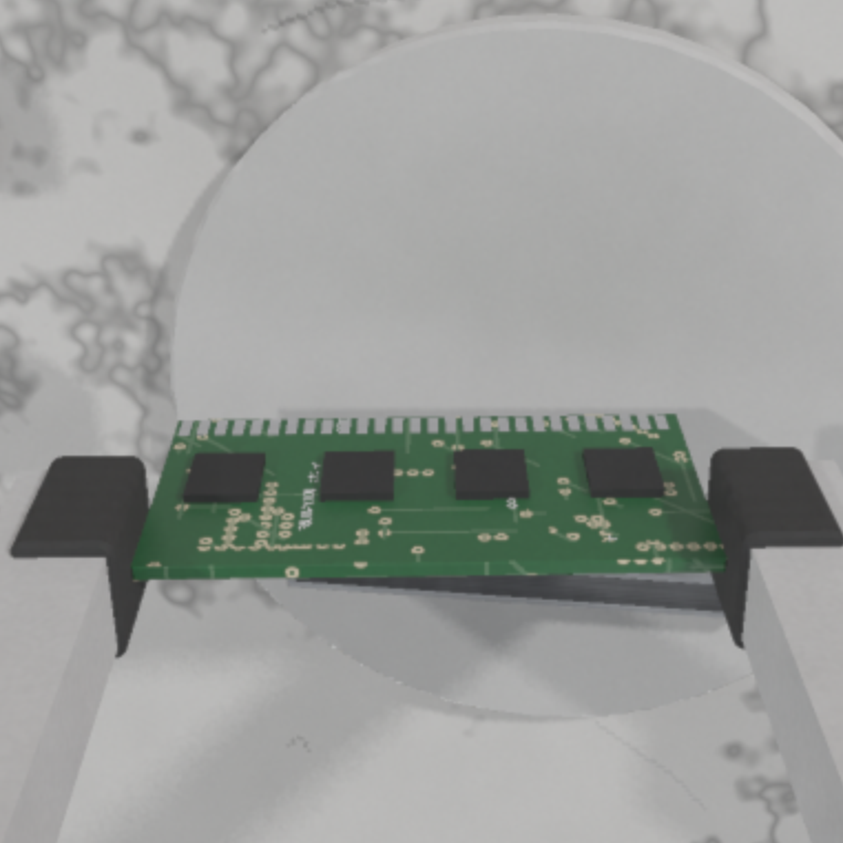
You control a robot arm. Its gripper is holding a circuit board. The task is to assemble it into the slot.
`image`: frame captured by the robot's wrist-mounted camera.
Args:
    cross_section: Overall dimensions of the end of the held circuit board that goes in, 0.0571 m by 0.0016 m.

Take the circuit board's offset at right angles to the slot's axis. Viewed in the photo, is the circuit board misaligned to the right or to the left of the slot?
Left
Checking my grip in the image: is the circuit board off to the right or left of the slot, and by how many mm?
Left, 15.8 mm
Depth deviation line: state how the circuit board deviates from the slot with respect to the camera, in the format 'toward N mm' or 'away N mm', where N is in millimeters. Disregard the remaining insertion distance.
toward 22.3 mm
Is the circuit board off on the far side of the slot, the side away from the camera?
No
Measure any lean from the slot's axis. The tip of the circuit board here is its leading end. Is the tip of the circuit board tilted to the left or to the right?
The tip is tilted to the left.
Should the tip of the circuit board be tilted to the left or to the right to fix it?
The tip should be tilted to the right.
